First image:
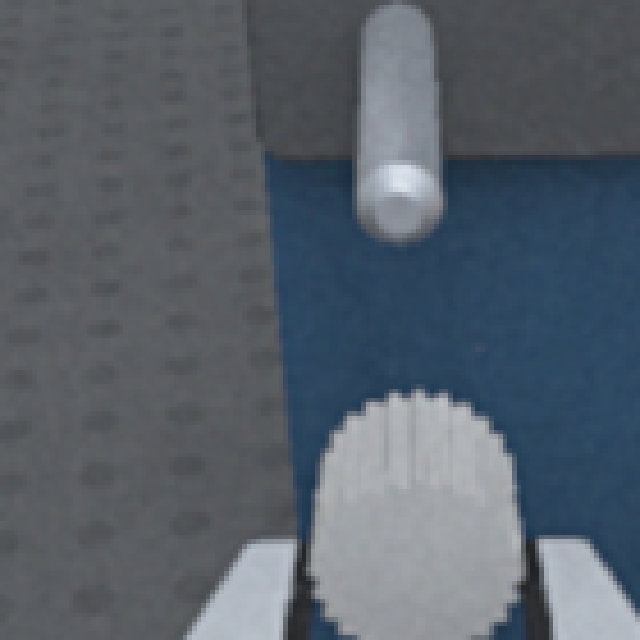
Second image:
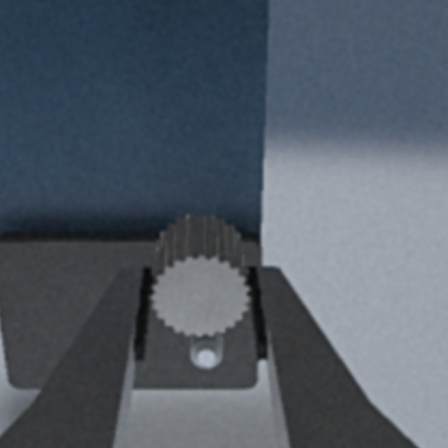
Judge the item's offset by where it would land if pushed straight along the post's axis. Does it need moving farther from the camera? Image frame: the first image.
No.

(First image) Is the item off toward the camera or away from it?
away

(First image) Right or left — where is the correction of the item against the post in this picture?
Left

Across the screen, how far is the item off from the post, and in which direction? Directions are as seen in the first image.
1 mm to the right

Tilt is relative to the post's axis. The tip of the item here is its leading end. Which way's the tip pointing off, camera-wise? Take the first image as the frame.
Away from the camera.
